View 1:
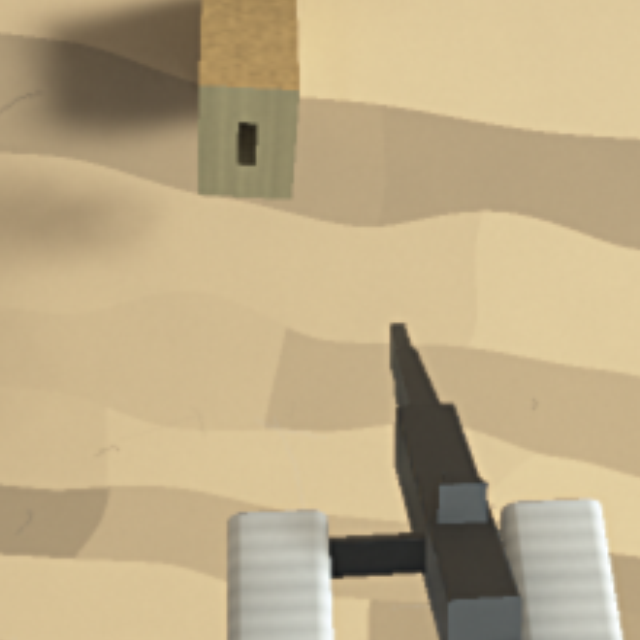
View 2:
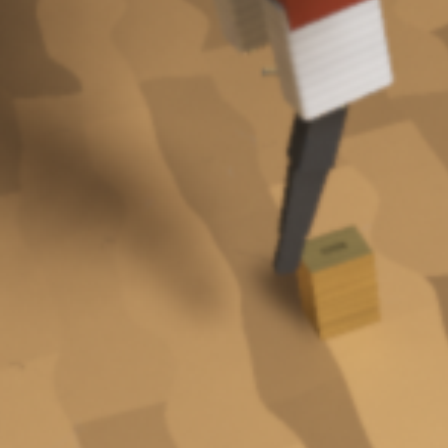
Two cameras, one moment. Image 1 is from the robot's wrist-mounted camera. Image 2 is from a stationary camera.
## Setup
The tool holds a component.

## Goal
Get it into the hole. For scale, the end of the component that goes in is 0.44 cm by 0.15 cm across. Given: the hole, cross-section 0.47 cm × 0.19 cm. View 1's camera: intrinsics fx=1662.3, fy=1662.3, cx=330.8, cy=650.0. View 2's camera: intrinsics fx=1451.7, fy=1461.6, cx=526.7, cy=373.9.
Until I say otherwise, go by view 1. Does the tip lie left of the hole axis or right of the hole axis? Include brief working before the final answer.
Tip at (395, 338), hole at (247, 144)
Gap along the axis ≈ 11.2 mm
Pushed straight in, it lands at (389, 266)
Its miss has a component of 136.9 px right
Scale that way ≈ 10.06 px/mm
Offset = 136.9 / 10.06 = 13.6 mm
Answer: Right
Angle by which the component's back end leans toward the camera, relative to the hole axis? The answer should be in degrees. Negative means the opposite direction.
18
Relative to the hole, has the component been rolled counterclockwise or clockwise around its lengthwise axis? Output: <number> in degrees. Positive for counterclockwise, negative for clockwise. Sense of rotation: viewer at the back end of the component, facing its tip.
4
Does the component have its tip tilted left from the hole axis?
Yes
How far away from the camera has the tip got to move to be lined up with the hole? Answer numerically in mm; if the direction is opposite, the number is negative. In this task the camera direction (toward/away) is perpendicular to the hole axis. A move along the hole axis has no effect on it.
-15.4
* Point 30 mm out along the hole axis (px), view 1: (246, 354)
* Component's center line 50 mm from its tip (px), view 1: (475, 607)
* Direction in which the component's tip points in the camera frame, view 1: [-0.09, -0.55, 0.83]
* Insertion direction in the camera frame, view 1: [-0.03, -0.78, 0.62]
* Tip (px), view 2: (284, 272)
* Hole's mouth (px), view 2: (333, 248)
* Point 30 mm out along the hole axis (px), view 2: (315, 109)
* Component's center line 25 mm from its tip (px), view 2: (313, 144)
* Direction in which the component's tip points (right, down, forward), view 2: [-0.28, 0.76, 0.58]
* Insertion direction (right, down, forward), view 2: [0.01, 0.72, 0.70]
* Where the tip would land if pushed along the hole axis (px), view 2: (292, 321)
